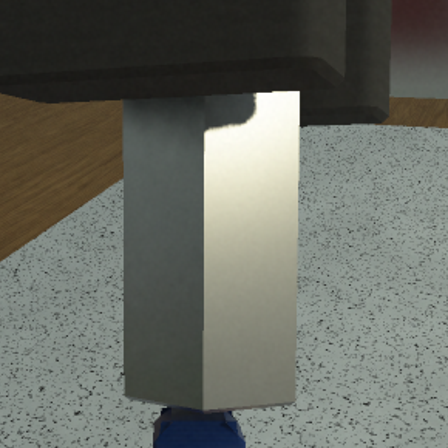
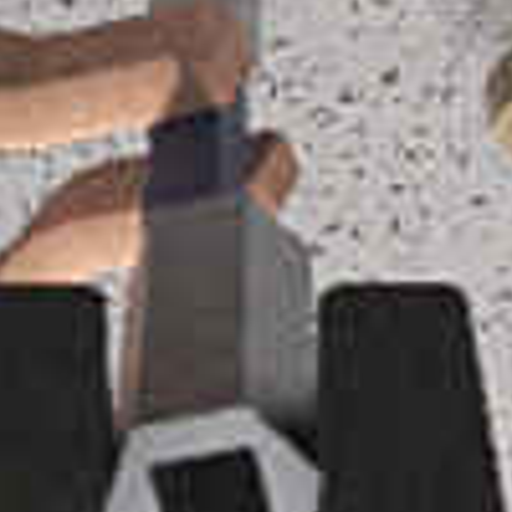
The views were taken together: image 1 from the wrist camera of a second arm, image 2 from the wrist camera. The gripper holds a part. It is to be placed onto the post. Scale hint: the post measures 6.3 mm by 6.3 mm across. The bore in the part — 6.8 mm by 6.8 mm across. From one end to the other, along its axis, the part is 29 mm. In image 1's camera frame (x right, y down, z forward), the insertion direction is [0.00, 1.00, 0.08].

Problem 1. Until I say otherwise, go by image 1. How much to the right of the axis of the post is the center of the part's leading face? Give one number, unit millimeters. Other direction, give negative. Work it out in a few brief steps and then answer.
Leading end at (213, 392), post at (197, 414)
Gap along the axis ≈ 1.3 mm
Pushed straight on, it lands at (213, 409)
Its miss has a component of 15.2 px to the right
Scale that way ≈ 13.84 px/mm
Offset = 15.2 / 13.84 = 1.1 mm
Answer: 1.1
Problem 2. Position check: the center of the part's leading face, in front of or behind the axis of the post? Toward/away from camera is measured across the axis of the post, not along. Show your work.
Image 1: leading end at (213, 392), post at (197, 414)
Image 2: leading end at (218, 269), post at (193, 254)
Let g be the gap along the axis, d the offset away from image 1's camera, and s the offset to the right in image 1
s ≈ 1.1 mm
In image 1 it looks 1.6 mm out along the axis: 0.97 g + 0.24 d = 1.6
In image 2 it looks 1.8 mm across the axis (right is positive): 0.93 d + 0.37 s = 1.8
Solving: g = 1.3 mm, d = 1.5 mm
Answer: Behind
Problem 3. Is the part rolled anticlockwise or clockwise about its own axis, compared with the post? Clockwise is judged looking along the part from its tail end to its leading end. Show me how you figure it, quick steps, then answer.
Across its leading end, its midline runs from (133, 389) to (295, 394)
Matched to the post, that would run from (131, 392) to (294, 392)
So it's rolled about 9° clockwise
Answer: Clockwise
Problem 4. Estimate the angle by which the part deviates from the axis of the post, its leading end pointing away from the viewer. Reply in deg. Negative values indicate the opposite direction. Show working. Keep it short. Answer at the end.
If it were straight, the part would be seen about 78° from end-on
It's seen about 78° from end-on
Its tail end leans 78 - 78 = 0°
Answer: 0
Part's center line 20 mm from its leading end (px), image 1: (214, 115)
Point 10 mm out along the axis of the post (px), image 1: (198, 274)
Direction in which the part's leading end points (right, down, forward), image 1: [0.00, 1.00, 0.08]
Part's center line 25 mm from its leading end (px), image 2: (213, 459)
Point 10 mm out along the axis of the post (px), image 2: (190, 322)
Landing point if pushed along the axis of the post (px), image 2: (218, 261)
